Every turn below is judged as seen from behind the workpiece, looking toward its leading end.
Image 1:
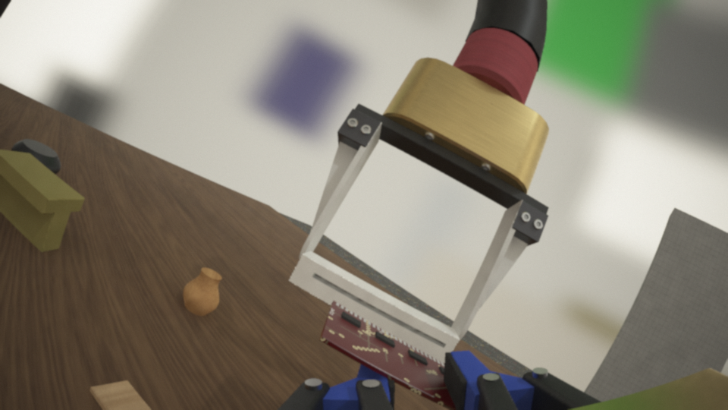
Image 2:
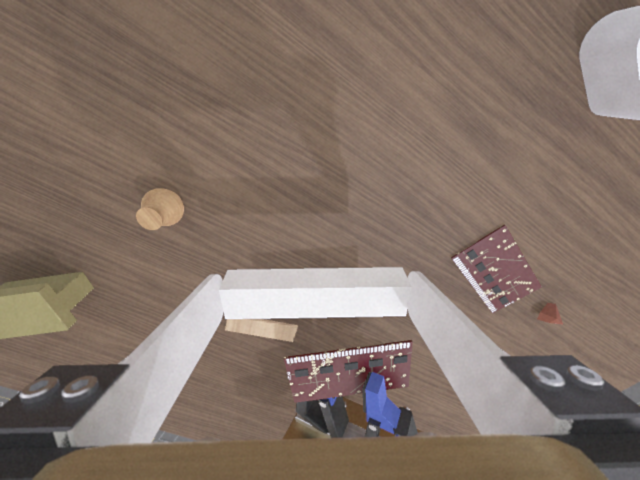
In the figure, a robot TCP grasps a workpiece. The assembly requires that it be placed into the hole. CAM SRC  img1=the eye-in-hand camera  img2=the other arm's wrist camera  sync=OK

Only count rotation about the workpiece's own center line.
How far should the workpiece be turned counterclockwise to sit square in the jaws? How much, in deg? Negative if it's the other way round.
32.0
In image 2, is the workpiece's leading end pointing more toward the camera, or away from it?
toward
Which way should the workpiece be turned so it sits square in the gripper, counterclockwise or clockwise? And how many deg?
counterclockwise, 32.0°
